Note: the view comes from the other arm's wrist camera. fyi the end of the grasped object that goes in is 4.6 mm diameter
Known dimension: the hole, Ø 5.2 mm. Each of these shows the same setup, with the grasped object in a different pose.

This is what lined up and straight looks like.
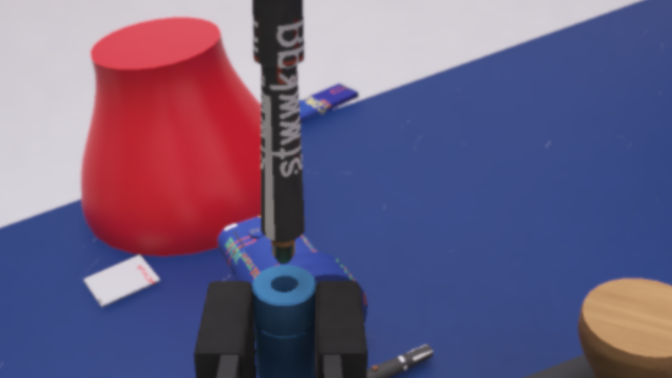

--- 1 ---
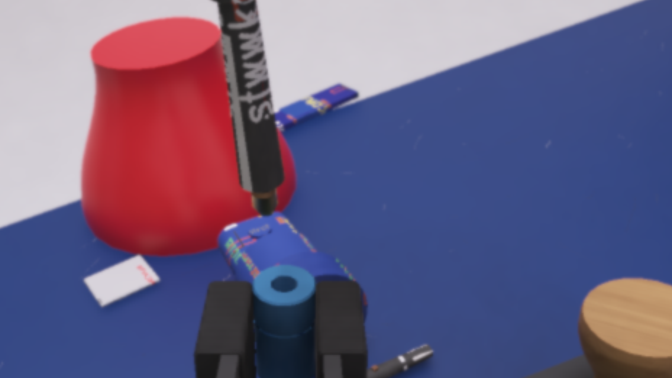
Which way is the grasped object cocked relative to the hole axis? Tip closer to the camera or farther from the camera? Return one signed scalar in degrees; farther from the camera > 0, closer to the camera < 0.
2
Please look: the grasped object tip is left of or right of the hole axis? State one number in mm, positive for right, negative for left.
-2.9
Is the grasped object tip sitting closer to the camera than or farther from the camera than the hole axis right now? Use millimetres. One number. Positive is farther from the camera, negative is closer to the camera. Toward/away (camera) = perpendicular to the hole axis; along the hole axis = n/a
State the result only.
0.7
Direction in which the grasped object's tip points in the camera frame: [0.08, 0.75, 0.66]
